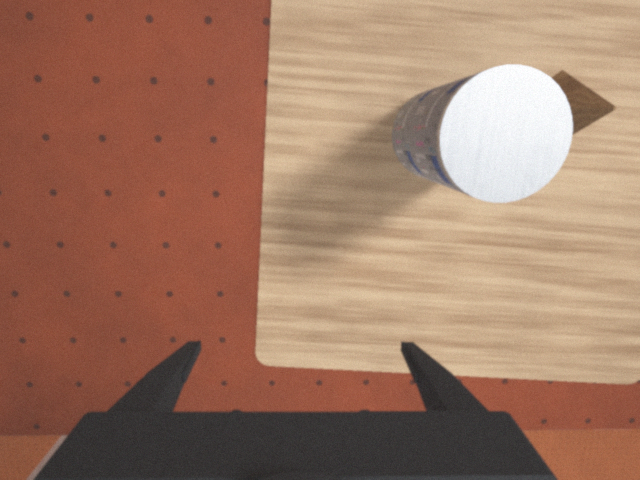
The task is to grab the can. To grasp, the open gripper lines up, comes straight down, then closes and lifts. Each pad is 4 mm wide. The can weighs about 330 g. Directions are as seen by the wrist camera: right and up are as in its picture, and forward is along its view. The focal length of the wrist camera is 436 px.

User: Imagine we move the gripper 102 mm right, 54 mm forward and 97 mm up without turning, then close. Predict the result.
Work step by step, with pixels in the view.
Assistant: Open fingertips: [419, 138] and [570, 141]
Their height above the table: 103 mm
Way in: clear.
The fingers overlap it by 19 mm from their tips.
Width at the pads: 66 mm
Once gripped, the pads press on it head-on.
Weight: about 330 g
Center of mass: [462, 135], 3 mm horizontally from the middle of where it's gripped
The pads can hold that.
Answer: It's held firmly, and lifts cleanly.
